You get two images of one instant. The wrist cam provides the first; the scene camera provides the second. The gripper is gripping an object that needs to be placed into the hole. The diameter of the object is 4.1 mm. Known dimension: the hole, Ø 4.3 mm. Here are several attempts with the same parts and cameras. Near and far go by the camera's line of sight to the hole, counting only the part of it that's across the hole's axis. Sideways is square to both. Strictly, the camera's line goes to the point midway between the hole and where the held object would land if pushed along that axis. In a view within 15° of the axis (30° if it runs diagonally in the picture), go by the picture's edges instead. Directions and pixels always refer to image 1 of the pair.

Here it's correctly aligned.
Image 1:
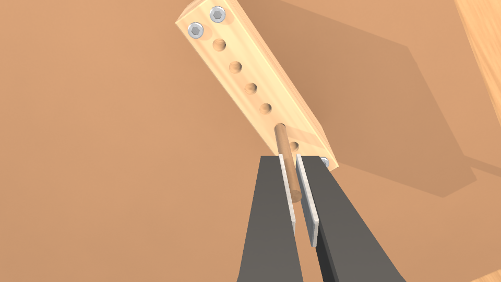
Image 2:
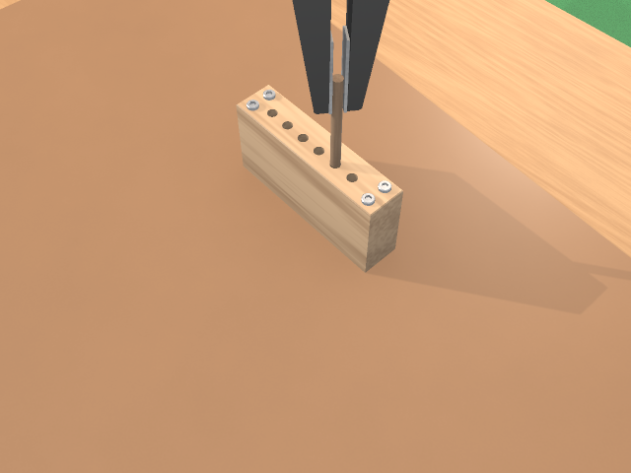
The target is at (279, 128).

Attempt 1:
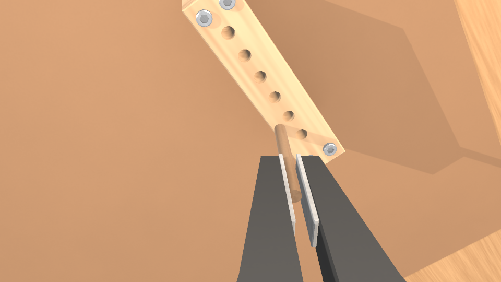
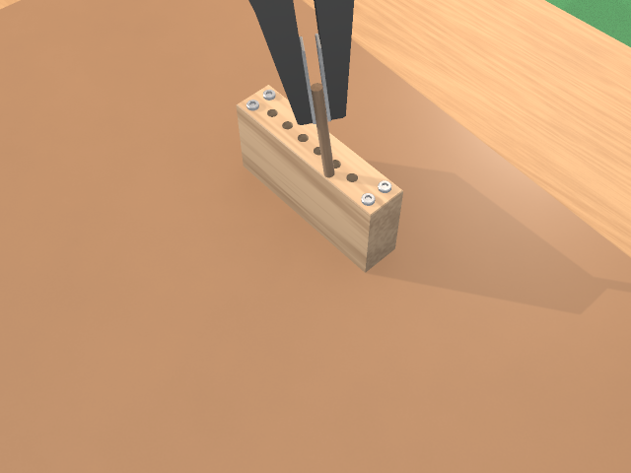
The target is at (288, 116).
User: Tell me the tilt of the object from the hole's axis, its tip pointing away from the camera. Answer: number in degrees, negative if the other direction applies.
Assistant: +4.9
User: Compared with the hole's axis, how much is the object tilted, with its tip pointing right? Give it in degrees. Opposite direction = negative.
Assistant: +4.4
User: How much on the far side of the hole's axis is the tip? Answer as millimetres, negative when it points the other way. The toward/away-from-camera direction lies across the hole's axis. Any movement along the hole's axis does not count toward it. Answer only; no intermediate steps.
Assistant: +3
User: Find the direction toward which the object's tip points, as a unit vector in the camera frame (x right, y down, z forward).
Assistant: [-0.02, -0.44, 0.90]

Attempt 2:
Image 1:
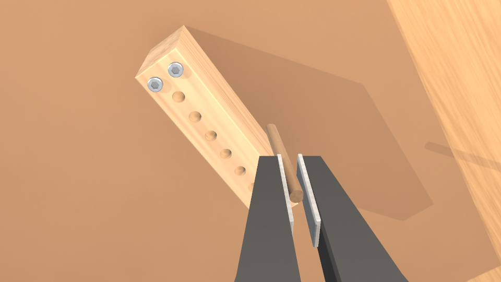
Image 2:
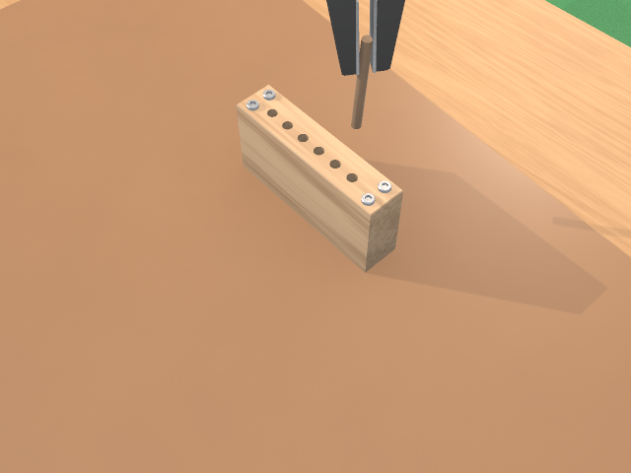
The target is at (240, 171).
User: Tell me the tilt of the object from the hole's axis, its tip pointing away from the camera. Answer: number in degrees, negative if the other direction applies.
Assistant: -0.7
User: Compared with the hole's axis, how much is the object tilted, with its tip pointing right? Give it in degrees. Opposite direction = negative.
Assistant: -2.7
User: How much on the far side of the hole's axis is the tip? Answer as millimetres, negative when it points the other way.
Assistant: -16
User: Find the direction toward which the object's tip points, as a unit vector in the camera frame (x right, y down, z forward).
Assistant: [-0.12, -0.44, 0.89]

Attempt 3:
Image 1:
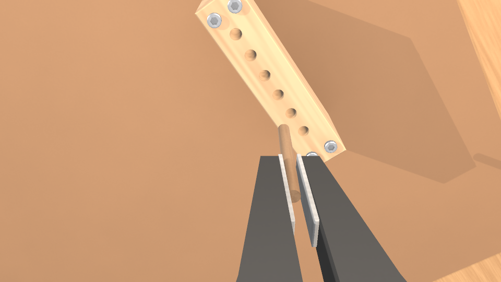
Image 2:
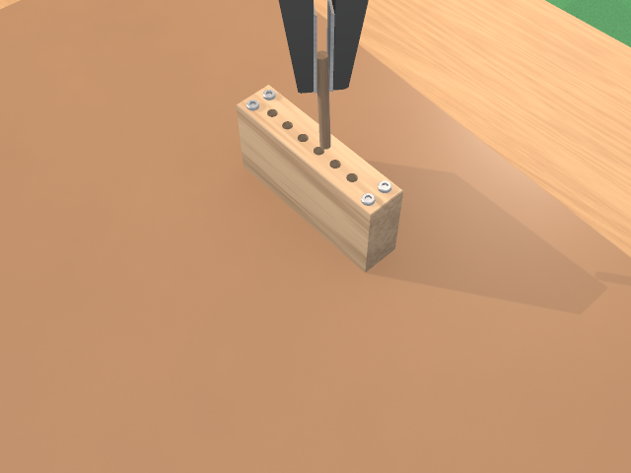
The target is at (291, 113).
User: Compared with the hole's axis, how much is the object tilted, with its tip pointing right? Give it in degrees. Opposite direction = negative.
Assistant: +2.0
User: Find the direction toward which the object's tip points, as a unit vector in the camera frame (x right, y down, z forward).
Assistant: [0.01, -0.44, 0.90]

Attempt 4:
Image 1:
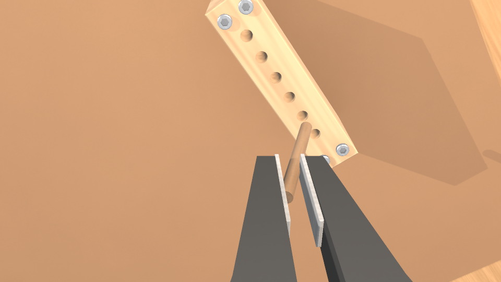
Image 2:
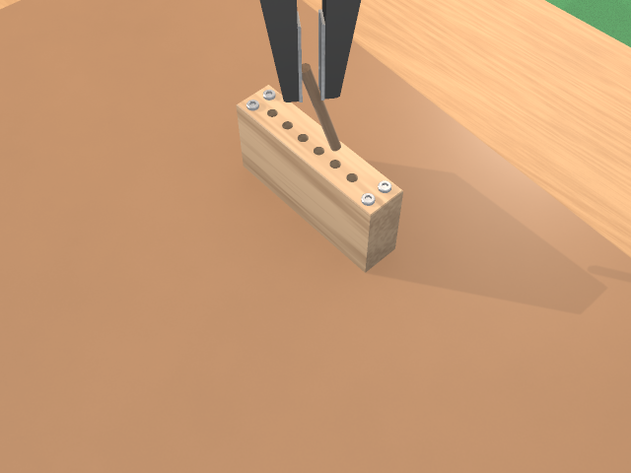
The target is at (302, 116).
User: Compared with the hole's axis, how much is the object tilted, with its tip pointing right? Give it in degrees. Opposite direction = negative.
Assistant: +15.3
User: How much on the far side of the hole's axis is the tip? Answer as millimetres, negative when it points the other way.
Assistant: 0
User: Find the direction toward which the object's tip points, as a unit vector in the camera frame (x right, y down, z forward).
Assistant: [0.24, -0.47, 0.85]

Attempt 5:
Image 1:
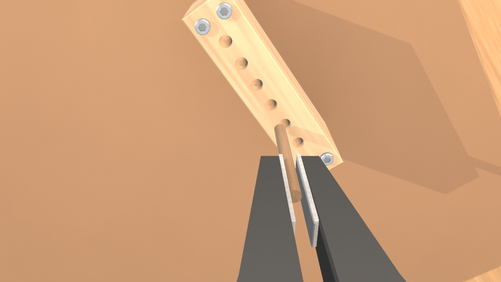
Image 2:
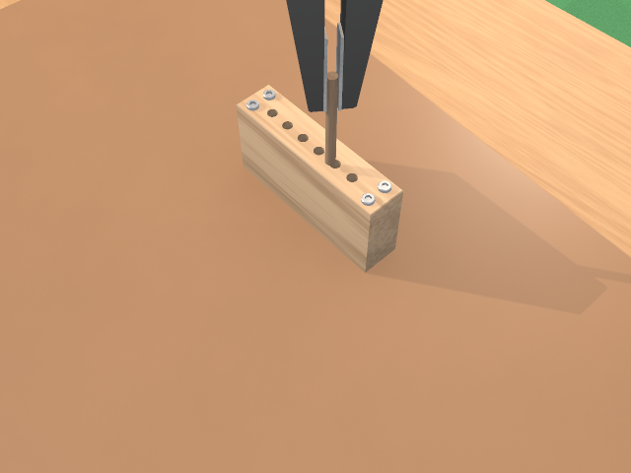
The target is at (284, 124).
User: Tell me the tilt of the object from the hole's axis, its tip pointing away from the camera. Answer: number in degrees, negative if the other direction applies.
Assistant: 0.0
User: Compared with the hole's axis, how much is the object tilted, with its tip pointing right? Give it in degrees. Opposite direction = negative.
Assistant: 0.0
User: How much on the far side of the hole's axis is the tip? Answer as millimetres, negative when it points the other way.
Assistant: 0
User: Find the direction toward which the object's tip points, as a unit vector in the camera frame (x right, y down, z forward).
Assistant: [-0.02, -0.44, 0.90]
